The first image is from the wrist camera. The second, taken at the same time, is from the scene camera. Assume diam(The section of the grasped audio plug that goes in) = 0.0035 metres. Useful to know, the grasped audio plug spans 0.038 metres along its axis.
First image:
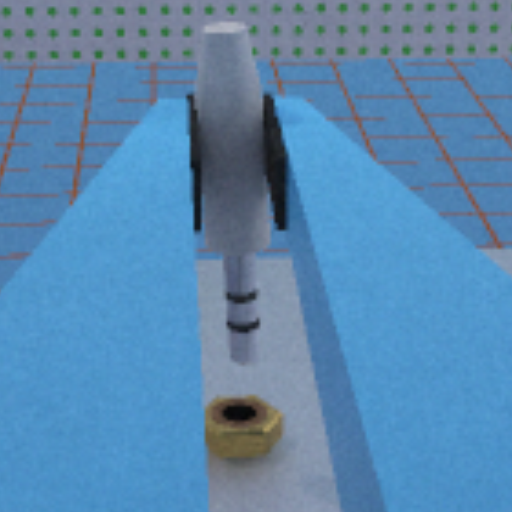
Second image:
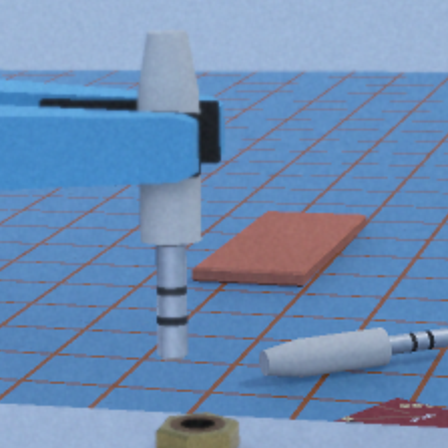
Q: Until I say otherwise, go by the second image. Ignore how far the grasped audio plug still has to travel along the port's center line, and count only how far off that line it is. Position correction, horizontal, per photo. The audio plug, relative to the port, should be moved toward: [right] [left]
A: Right
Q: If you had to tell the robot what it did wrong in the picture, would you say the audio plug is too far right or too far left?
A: I'd say it's too far left.
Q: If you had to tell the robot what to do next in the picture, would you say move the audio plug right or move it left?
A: I'd say move it right.
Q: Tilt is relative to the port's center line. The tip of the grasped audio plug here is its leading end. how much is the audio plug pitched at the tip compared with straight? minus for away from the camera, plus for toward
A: +3°
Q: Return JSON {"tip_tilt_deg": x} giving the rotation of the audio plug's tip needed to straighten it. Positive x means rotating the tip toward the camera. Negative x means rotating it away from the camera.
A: {"tip_tilt_deg": -3}
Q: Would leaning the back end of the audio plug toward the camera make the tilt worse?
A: No
